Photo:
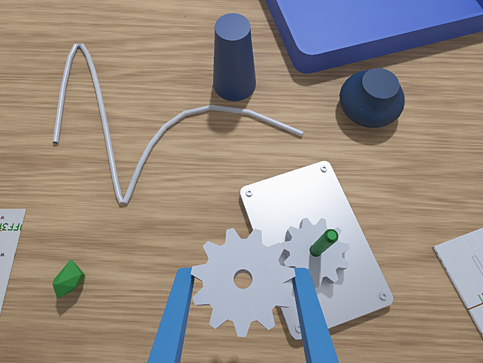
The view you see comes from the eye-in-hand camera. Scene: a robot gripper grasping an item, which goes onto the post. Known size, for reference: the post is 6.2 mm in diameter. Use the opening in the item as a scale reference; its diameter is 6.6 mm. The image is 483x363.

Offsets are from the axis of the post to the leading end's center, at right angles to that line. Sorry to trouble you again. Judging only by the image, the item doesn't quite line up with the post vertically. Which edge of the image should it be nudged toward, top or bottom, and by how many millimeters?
Top, 20.8 mm
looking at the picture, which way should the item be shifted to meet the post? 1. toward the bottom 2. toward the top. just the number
2
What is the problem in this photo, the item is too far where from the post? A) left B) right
A
